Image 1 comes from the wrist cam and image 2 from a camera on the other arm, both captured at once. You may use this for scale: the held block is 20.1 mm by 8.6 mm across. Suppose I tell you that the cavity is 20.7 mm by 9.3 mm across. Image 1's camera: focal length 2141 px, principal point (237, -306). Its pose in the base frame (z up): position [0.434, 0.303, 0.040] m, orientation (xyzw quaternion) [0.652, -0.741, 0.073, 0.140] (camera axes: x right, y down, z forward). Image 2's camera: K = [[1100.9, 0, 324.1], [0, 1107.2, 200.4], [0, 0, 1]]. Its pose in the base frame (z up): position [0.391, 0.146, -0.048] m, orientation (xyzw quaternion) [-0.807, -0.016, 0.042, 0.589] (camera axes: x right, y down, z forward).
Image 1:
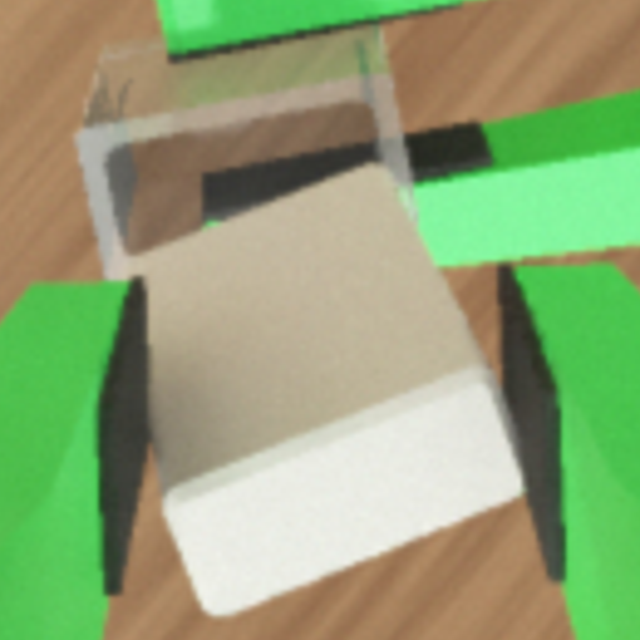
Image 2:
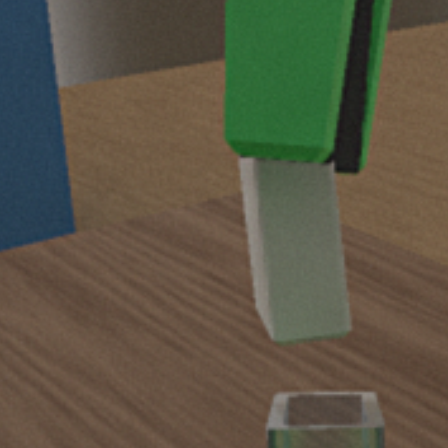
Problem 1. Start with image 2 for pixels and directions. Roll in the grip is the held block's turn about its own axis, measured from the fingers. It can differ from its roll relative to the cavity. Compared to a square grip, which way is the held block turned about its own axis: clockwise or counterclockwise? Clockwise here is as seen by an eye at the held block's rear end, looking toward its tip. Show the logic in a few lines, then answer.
Across its tip, its midline runs from (270, 327) to (332, 318)
Square in the fingers, that would run from (270, 325) to (332, 320)
So it's rolled about 17° counterclockwise
=> Counterclockwise
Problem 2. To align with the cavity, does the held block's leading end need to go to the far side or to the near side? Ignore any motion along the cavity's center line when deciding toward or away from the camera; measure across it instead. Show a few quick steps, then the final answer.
Image 2: tip at (301, 323), cavity at (325, 408)
Image 1: tip at (268, 260), cavity at (247, 180)
Let g be the gap along the axis, d the offset away from image 2's camera, and s the offset to the right in image 2
s ≈ -2.5 mm
In image 2 it looks 9.7 mm out along the axis: 0.99 g + 0.17 d = 9.7
In image 1 it looks 1.6 mm across the axis (right is positive): -0.97 d - 0.24 s = 1.6
Solving: g = 10.0 mm, d = -1.0 mm
=> Far side
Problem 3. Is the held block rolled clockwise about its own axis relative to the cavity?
No
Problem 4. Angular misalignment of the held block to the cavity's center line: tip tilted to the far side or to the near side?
Far side
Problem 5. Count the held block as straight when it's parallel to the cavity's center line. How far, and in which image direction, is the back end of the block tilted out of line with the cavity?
5° to the left
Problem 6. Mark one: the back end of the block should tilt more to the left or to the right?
right
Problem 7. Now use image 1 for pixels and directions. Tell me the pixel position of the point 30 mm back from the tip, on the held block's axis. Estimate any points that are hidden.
(348, 487)
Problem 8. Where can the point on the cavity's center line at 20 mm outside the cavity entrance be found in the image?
(244, 284)
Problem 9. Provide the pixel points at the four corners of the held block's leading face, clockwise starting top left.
(126, 265), (375, 166), (407, 255), (162, 353)
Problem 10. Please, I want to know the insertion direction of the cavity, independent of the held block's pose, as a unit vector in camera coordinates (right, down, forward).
[0.02, -0.12, 0.99]
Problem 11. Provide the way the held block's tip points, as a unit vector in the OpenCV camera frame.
[-0.14, -0.17, 0.98]
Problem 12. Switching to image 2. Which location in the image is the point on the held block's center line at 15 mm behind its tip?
(286, 193)
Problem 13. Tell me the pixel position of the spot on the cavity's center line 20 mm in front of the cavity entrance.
(321, 235)
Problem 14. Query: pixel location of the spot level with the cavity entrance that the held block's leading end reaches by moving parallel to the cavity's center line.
(303, 410)
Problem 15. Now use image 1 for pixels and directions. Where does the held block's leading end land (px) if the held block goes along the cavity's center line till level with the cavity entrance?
(268, 210)
